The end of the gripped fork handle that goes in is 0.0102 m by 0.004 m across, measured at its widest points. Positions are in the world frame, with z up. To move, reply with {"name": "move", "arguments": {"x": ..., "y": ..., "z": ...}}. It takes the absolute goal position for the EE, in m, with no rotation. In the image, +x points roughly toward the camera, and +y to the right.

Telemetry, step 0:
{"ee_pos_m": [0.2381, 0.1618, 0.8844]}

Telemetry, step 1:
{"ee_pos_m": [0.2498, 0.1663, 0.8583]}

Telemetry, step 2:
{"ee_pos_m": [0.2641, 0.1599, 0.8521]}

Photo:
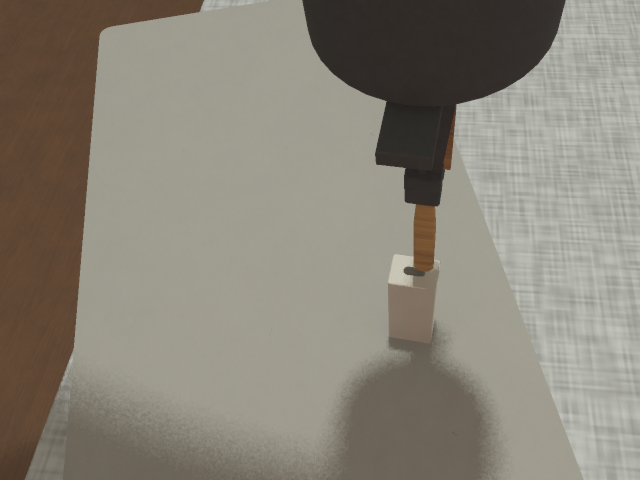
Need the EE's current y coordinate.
0.1599

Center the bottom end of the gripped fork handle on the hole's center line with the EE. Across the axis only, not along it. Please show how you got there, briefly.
Now at [0.2641, 0.1599, 0.8521]
Move by [-0.0009, -0.0044, 0.0000]
x: 0.2641 - 0.0009 = 0.2632
y: 0.1599 - 0.0044 = 0.1555
z: 0.8521 + 0.0000 = 0.8521
Final answer: {"name": "move", "arguments": {"x": 0.2632, "y": 0.1555, "z": 0.8521}}

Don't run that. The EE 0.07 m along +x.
{"name": "move", "arguments": {"x": 0.3341, "y": 0.1599, "z": 0.8521}}

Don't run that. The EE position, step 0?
[0.2381, 0.1618, 0.8844]
